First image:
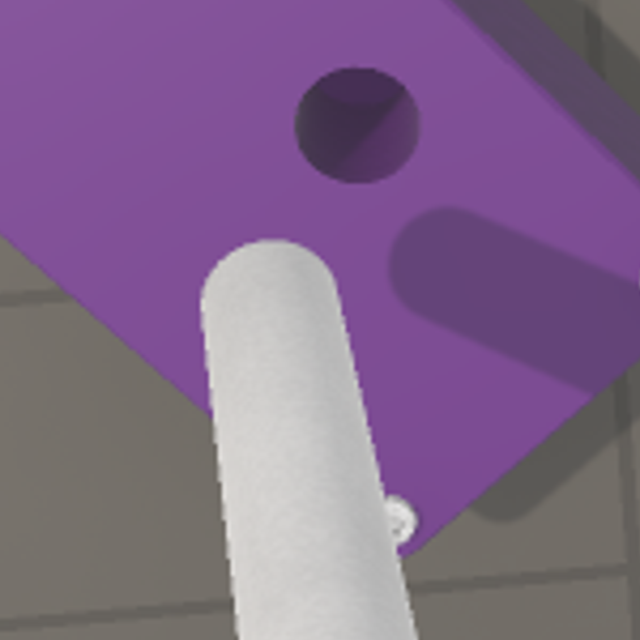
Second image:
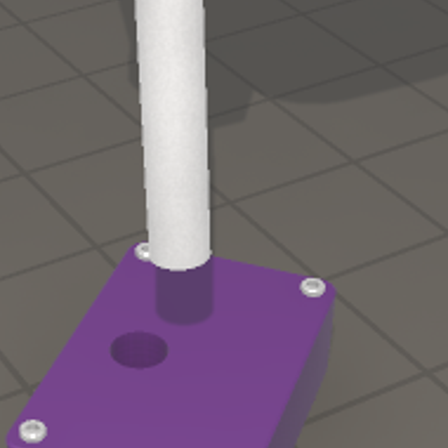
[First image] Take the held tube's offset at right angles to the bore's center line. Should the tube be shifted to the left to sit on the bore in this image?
No

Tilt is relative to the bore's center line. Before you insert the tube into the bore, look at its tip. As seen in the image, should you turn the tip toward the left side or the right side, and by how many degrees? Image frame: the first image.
The right side, 7.4 degrees

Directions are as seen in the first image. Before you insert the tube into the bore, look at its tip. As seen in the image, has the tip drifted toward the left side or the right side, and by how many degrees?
The left side, 7.4 degrees

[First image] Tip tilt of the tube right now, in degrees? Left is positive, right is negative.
+7.4°

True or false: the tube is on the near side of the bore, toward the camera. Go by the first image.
False

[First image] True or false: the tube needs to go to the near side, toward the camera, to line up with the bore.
True

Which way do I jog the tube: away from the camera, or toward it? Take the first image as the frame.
toward
